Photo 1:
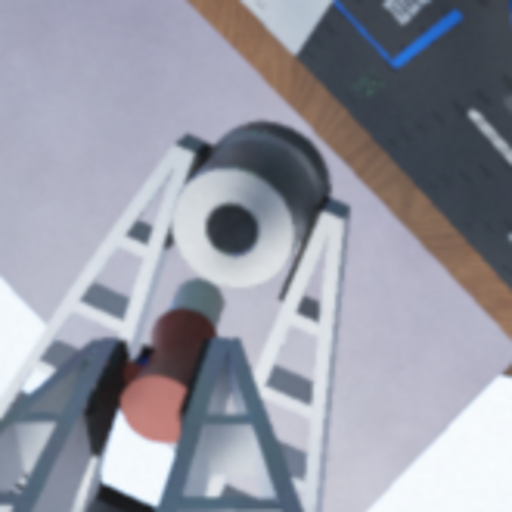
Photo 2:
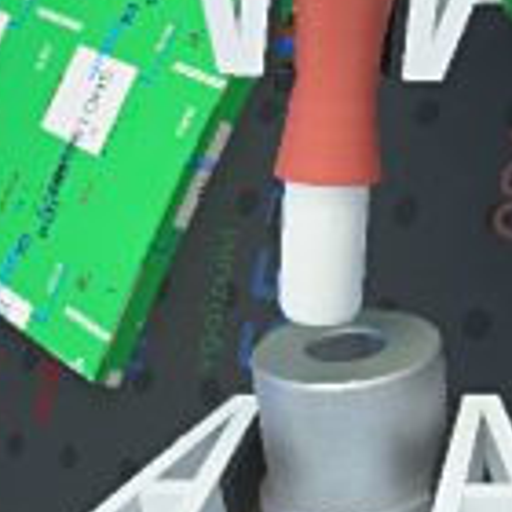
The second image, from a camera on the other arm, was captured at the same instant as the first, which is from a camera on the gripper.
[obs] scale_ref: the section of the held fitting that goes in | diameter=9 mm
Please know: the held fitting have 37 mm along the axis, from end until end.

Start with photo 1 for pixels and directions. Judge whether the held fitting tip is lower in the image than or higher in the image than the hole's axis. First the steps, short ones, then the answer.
Tip at (200, 298), hole at (232, 229)
Gap along the axis ≈ 8.2 mm
Pushed straight in, it lands at (214, 278)
Its miss has a component of 49.8 px toward the bottom of the picture
Scale that way ≈ 5.17 px/mm
Offset = 49.8 / 5.17 = 9.6 mm
=> lower
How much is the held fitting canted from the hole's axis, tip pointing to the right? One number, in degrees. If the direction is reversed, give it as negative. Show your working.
Tip at (200, 298)
30 mm back along its center line: (167, 385)
If it were straight, that would be at (139, 386)
The difference has a component of 27.3 px to the right
At about 6.15 px/mm, that's 27.3 / 6.15 = 4.4 mm
Its back end leans asin(4.4 / 30) = 8° that way, so its tip points to the left
=> -8
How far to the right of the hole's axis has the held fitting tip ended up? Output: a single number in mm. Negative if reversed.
-4.3
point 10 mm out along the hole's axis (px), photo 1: (215, 252)
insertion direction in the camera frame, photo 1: [0.10, -0.51, 0.85]
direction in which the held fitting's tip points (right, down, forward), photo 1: [-0.05, -0.51, 0.86]
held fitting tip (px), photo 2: (319, 313)
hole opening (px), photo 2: (345, 344)
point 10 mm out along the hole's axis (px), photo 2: (338, 265)
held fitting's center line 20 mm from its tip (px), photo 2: (331, 131)
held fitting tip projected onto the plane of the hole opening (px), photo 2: (327, 382)
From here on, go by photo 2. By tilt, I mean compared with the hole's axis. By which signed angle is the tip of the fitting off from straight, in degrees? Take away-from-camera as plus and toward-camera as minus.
-2°
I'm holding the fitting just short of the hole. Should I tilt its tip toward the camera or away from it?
Away from the camera.
